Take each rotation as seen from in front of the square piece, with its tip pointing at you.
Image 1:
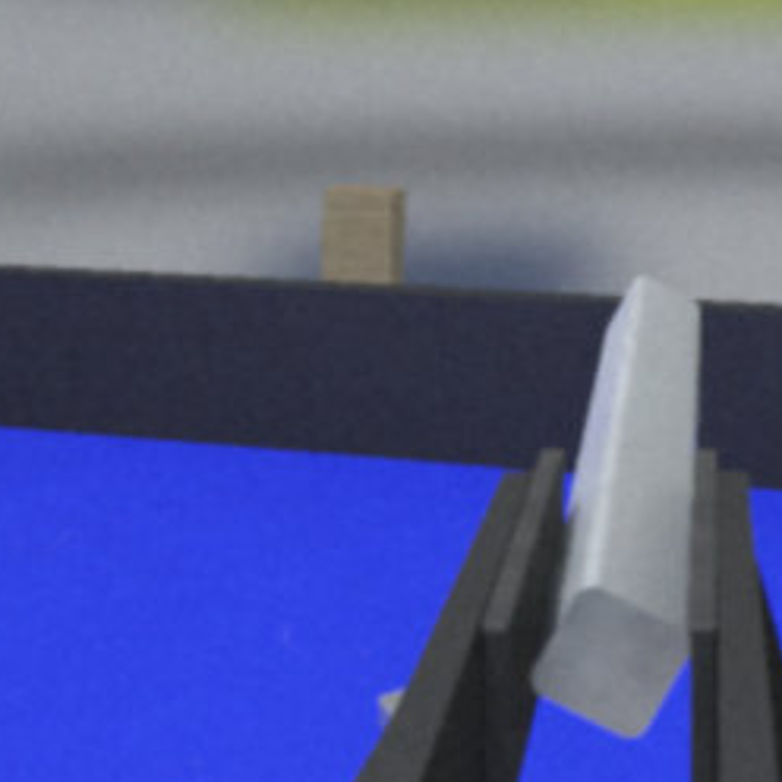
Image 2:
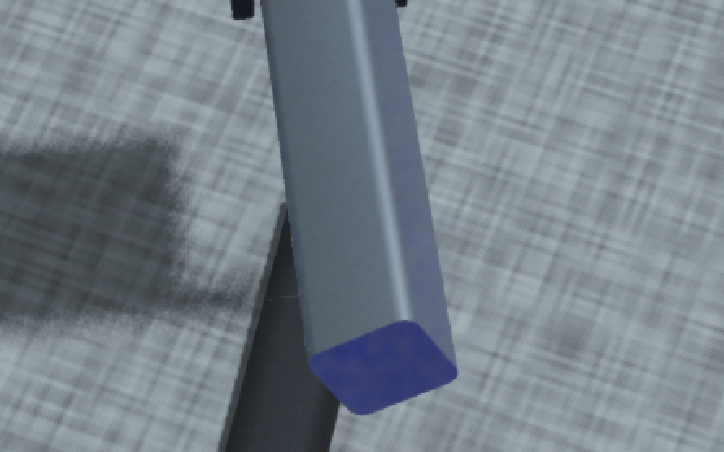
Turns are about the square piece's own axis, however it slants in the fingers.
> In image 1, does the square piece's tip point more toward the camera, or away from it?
Away
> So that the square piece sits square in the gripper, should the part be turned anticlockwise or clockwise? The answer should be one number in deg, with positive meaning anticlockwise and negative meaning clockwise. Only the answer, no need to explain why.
-29
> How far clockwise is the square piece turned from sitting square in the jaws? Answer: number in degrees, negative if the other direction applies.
-29
